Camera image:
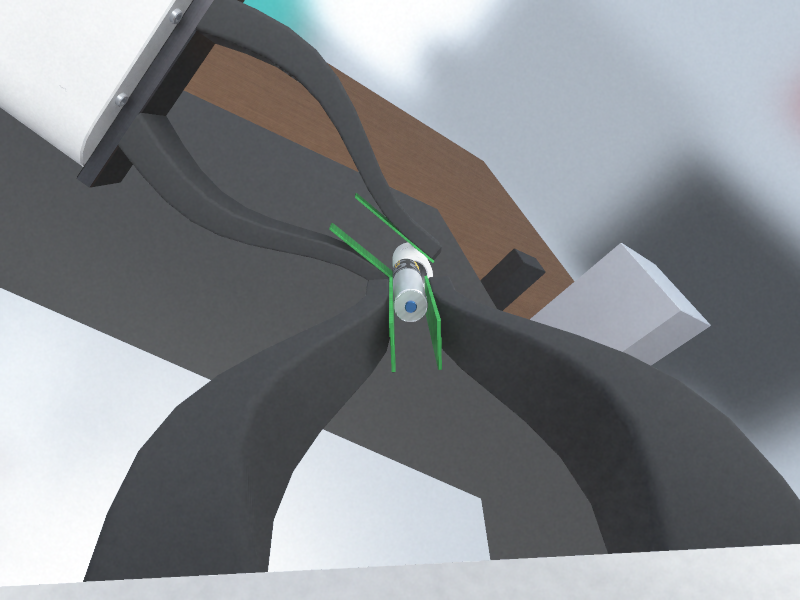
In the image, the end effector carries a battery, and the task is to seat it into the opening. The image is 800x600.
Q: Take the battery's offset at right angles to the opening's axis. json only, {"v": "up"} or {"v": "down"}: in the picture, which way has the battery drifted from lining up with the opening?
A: {"v": "up"}

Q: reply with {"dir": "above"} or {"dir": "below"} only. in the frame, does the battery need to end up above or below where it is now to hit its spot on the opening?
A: {"dir": "below"}

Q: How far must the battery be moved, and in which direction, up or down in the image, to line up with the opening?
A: 2.6 mm down

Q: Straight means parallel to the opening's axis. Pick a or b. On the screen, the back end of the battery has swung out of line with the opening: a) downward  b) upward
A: a

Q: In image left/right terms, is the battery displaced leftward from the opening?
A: Yes

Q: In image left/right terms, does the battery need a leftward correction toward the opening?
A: No
